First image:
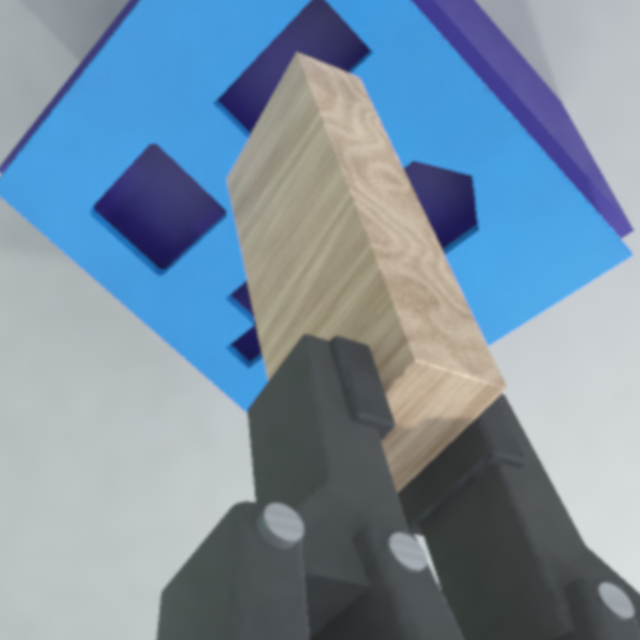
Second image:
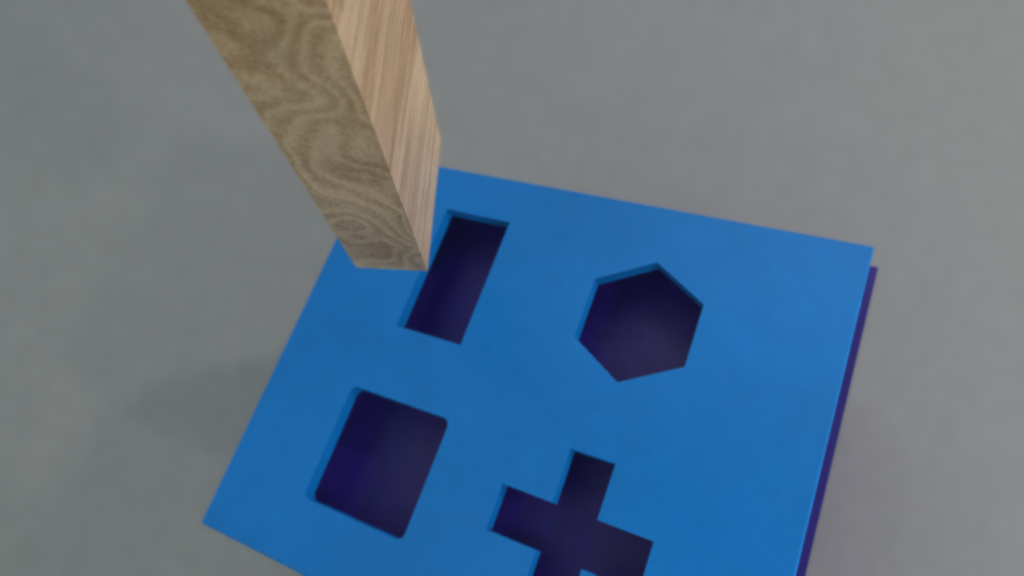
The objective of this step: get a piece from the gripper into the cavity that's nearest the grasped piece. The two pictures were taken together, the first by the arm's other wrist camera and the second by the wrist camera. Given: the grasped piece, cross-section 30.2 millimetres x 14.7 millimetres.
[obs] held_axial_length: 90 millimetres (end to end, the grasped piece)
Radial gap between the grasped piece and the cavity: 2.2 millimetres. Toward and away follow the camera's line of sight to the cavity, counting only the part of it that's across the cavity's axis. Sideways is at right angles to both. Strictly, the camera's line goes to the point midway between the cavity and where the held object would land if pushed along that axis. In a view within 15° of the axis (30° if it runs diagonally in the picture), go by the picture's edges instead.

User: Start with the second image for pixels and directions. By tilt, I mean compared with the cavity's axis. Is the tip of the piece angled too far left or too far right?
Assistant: Too far left
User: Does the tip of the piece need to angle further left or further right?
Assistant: Further right
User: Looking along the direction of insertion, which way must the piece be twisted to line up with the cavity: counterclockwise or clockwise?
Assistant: clockwise
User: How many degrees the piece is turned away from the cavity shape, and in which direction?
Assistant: 17° counterclockwise
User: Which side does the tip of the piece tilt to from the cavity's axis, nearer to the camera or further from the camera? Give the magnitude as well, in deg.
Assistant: 14° further
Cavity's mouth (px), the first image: [290, 78]
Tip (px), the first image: [289, 130]
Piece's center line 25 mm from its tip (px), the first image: [310, 194]
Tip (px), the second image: [400, 203]
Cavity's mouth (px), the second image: [453, 273]
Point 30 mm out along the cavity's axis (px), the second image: [402, 219]
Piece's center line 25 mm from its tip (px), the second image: [376, 141]
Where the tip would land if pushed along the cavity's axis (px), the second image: [461, 271]
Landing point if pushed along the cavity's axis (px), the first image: [299, 80]
